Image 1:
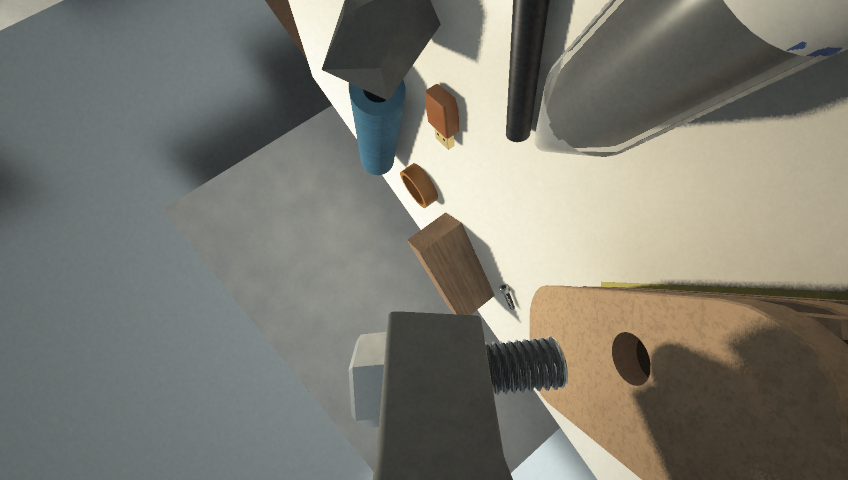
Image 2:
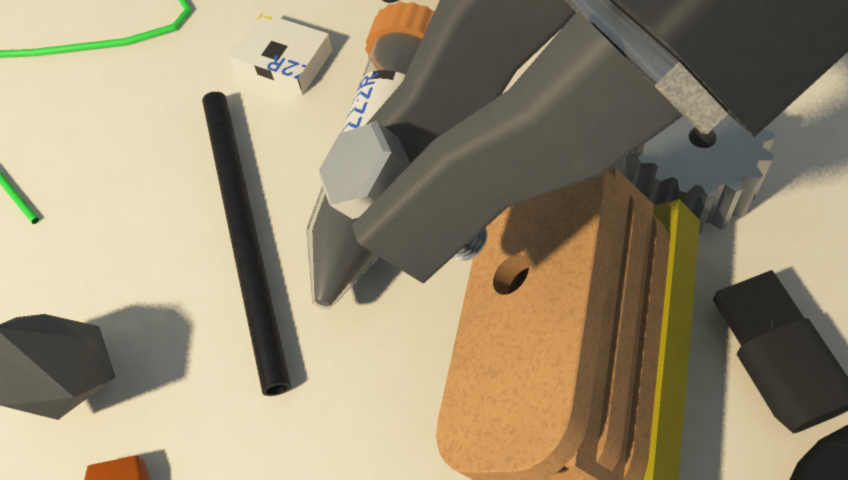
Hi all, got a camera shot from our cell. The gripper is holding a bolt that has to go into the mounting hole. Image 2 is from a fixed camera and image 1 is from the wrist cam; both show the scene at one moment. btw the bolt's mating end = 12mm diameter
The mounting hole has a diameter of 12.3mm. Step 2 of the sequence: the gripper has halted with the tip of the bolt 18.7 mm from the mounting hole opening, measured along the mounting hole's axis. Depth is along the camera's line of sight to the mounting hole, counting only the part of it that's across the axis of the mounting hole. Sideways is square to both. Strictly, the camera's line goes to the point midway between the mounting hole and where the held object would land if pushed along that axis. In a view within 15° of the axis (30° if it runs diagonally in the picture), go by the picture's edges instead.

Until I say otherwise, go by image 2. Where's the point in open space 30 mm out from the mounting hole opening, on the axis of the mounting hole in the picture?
x=438, y=220
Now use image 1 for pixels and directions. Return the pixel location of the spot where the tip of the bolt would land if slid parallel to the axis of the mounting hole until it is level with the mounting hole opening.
x=630, y=361
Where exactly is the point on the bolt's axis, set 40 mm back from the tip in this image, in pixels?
x=391, y=377
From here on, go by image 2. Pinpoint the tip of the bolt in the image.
x=469, y=240
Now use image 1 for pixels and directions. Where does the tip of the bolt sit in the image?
x=557, y=361
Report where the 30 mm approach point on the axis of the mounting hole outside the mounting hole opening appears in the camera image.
x=512, y=358
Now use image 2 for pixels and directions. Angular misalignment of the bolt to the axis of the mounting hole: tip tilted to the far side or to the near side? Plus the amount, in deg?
Far side, 11°
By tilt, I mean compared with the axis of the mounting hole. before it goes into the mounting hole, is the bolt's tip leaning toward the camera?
no
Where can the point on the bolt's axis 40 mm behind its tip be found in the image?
x=372, y=175
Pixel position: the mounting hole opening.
x=510, y=274
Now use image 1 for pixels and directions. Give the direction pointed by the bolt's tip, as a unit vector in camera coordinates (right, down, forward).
[0.99, -0.11, -0.02]
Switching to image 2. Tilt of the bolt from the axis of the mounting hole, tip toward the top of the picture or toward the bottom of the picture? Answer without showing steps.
Up
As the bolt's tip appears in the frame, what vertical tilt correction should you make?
Tip tilted down
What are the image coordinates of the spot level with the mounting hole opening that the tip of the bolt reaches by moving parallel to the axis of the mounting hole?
x=512, y=273
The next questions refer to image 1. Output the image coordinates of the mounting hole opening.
x=629, y=358
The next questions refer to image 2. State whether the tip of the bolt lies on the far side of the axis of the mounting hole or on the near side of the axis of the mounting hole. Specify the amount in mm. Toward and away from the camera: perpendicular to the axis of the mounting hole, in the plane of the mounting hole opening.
Near side, 1 mm
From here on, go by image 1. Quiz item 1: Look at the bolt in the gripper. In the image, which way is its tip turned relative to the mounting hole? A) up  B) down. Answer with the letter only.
A
